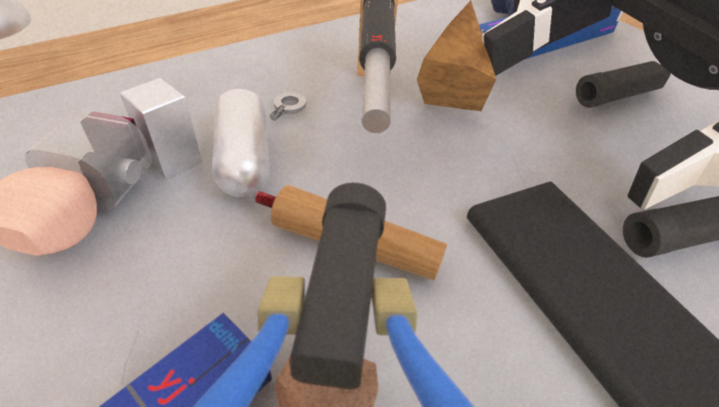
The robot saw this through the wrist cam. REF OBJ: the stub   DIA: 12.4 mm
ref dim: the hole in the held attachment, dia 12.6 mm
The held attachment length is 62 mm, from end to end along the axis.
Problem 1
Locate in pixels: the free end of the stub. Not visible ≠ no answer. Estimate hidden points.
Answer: x=376, y=121
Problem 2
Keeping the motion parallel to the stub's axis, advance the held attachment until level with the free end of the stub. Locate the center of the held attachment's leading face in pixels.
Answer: x=361, y=123
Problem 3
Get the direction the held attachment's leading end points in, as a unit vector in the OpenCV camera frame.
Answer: [0.12, -0.67, 0.73]
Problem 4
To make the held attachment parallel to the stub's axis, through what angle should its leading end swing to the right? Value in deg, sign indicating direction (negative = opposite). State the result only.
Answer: -5
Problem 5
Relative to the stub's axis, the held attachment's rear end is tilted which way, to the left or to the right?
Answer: left
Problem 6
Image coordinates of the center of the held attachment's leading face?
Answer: x=356, y=204
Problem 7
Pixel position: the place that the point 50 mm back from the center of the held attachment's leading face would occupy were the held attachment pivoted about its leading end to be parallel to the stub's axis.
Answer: x=348, y=335
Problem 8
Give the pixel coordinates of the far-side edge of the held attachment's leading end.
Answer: x=355, y=225
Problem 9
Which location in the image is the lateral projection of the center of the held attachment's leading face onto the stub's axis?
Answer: x=374, y=203
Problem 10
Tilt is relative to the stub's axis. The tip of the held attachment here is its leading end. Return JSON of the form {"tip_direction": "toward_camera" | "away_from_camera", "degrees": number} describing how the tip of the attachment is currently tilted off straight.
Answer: {"tip_direction": "away_from_camera", "degrees": 3}
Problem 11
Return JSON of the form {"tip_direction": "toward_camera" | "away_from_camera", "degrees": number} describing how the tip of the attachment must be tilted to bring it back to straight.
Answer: {"tip_direction": "toward_camera", "degrees": 3}
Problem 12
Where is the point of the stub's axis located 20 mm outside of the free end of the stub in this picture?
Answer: x=375, y=151
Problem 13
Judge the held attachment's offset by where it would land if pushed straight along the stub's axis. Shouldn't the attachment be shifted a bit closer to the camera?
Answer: Yes
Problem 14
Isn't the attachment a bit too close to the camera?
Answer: No
